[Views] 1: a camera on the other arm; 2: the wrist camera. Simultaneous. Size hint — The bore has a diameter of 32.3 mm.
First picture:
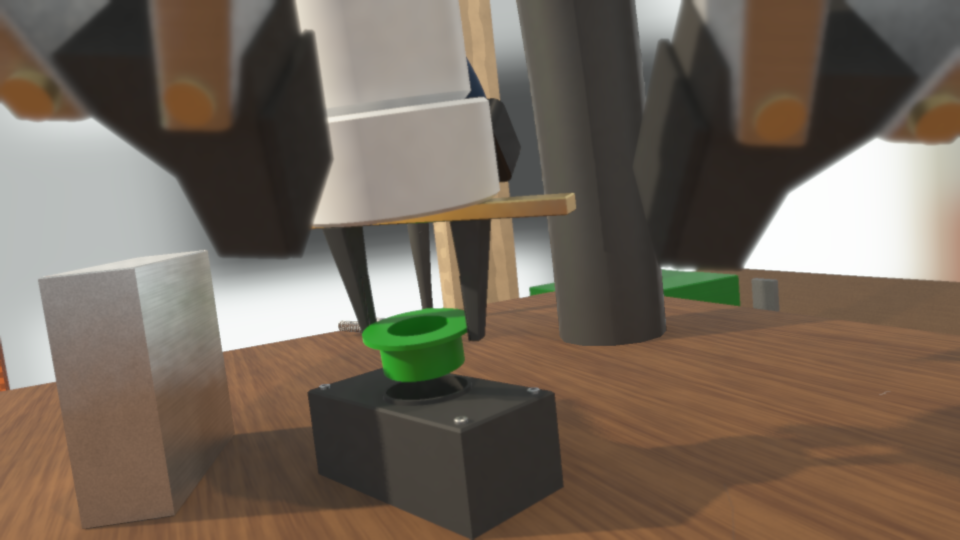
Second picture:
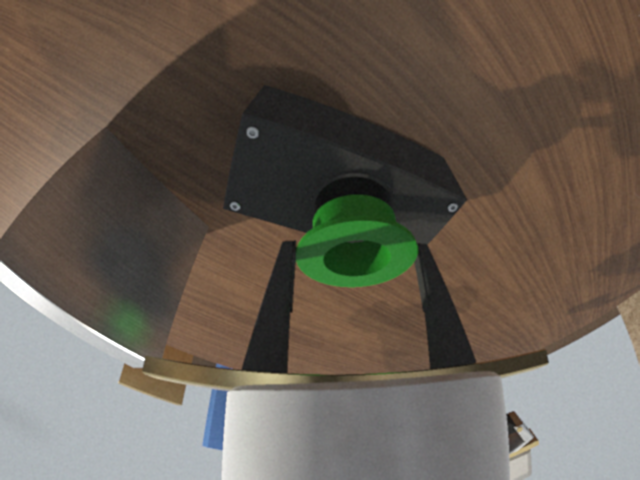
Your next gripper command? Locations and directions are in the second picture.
Tilt the held spacer's back end 7° toward the viewer, pivoting on its leading end. Then push it straight in.
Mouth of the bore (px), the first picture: (427, 387)
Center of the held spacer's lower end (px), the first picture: (424, 364)
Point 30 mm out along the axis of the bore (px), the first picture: (418, 312)
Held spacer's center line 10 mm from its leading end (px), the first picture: (420, 340)
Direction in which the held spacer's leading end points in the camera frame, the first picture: [0.13, 0.96, 0.23]
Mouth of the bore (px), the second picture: (353, 209)
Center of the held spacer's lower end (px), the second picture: (354, 224)
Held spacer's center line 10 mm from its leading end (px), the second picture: (356, 245)
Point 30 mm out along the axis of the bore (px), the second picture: (357, 267)
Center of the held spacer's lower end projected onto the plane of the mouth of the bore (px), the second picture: (353, 209)
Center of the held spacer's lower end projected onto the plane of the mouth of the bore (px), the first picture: (427, 387)
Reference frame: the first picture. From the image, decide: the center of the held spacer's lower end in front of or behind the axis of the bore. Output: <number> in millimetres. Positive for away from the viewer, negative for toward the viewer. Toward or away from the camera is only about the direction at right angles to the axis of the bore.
0.1
